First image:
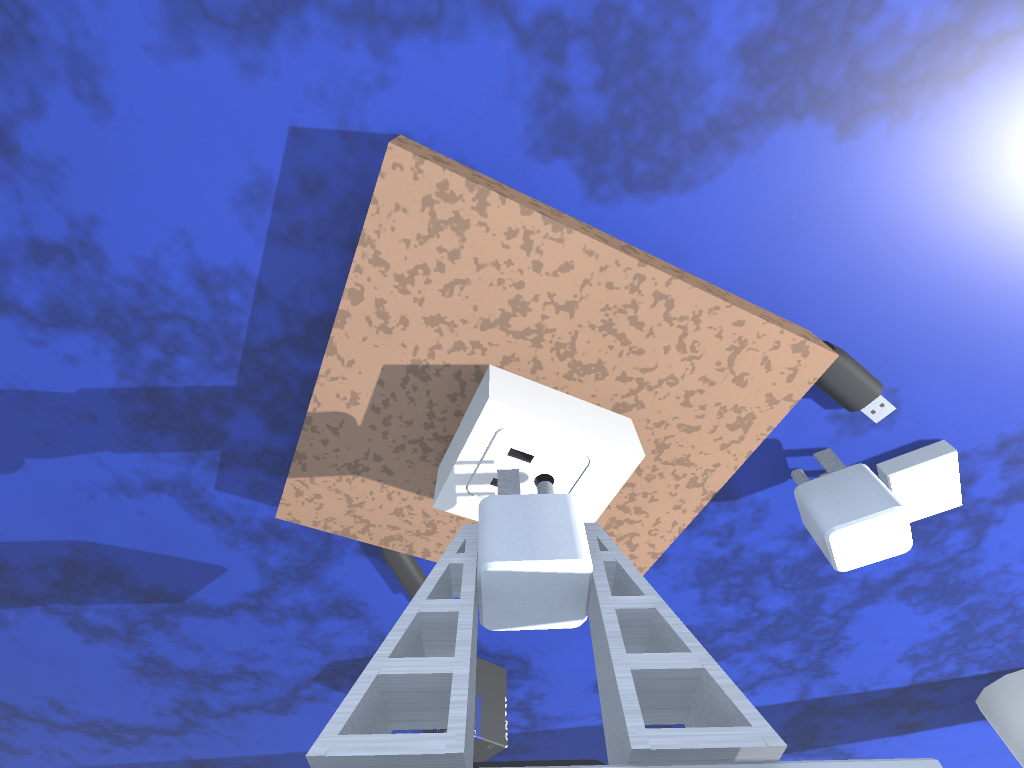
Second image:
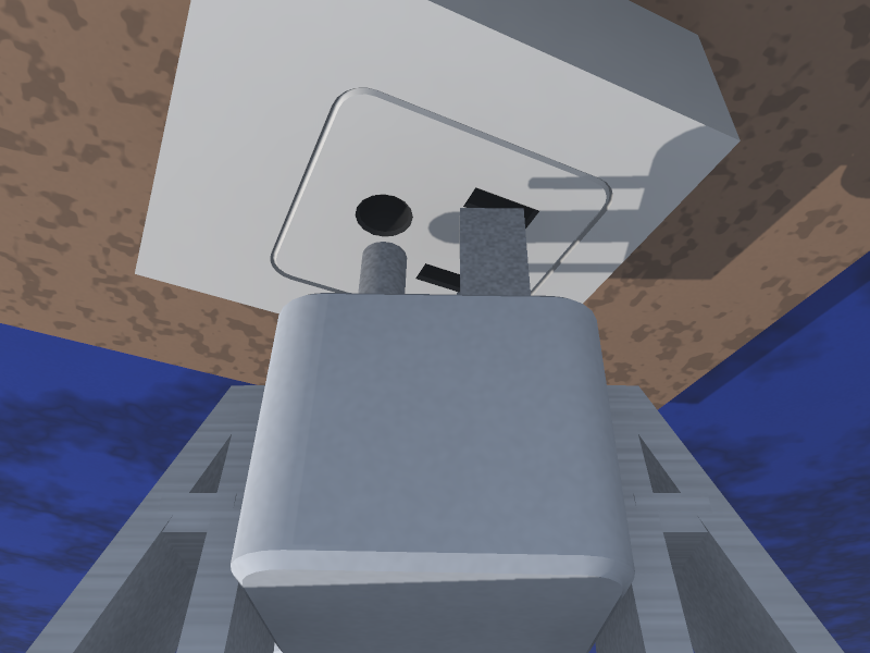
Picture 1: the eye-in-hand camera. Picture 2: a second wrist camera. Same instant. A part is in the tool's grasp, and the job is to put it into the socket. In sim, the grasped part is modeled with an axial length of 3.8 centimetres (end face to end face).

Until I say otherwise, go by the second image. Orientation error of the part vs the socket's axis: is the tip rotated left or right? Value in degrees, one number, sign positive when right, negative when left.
+1
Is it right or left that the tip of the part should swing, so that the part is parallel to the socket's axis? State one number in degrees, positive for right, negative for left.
-1
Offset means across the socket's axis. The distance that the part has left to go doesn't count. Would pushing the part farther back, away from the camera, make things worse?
No
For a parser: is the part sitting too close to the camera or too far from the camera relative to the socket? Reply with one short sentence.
It is too close to the camera.
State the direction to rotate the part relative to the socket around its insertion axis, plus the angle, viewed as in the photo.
clockwise, 25°
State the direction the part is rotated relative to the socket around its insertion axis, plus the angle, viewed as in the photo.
counterclockwise, 25°
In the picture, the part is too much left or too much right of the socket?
Too much right
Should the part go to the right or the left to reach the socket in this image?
The left
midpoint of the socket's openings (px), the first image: (527, 475)
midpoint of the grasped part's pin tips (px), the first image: (525, 486)
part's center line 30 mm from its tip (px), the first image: (532, 569)
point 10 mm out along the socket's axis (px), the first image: (528, 499)
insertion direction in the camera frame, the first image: [-0.02, -0.52, 0.85]
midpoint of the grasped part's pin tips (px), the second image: (439, 254)
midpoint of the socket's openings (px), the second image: (433, 232)
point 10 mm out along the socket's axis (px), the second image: (432, 301)
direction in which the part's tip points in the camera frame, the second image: [0.02, -0.78, 0.62]
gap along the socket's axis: 3.9 mm
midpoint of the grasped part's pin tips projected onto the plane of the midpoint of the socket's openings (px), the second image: (439, 228)
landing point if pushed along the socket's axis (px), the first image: (524, 477)
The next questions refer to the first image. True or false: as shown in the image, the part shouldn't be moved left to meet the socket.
True
